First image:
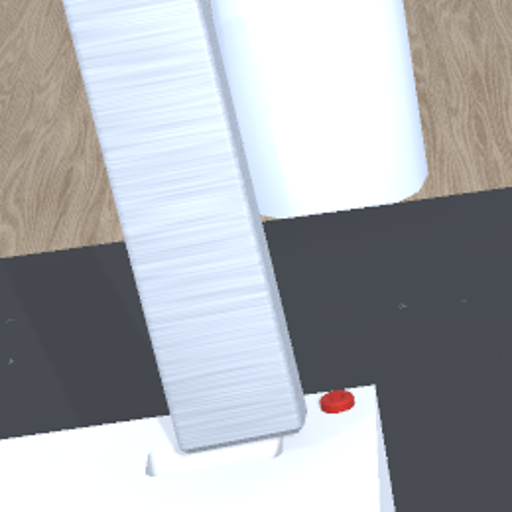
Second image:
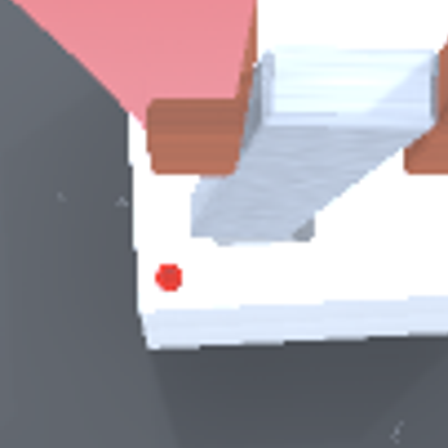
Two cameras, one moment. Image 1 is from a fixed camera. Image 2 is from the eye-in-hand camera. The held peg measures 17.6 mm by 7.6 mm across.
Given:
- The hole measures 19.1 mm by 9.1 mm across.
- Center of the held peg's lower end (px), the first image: (245, 436)
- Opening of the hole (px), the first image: (215, 453)
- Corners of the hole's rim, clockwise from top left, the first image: (149, 449), (283, 429), (282, 457), (144, 477)
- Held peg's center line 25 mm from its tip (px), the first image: (204, 271)
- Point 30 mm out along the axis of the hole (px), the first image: (177, 259)
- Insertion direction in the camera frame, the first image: [0.07, 0.92, 0.38]
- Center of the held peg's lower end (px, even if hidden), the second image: (238, 216)
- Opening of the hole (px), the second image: (263, 217)
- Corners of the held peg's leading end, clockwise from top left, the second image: (194, 199), (282, 201), (281, 233), (194, 232)
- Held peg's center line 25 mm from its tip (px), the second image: (257, 194)
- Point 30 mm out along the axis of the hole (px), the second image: (277, 172)
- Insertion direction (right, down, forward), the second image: [0.00, 0.00, 1.00]
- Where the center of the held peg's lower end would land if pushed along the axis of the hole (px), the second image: (237, 219)
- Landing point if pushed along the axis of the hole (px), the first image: (248, 448)

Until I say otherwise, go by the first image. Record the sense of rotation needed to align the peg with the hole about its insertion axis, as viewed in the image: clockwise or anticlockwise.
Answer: anticlockwise

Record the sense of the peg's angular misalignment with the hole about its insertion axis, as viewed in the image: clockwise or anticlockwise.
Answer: clockwise

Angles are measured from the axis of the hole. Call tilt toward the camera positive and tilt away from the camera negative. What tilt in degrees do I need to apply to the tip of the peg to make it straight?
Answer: -6°

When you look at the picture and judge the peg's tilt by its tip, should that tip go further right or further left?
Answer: The tip should go further left.

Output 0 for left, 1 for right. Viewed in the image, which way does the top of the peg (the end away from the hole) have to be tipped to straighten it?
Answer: 1

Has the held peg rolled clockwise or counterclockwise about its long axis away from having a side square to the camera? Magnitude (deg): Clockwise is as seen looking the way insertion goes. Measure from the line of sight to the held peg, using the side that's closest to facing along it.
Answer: 11° clockwise

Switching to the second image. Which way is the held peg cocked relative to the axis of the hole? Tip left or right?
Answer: Left
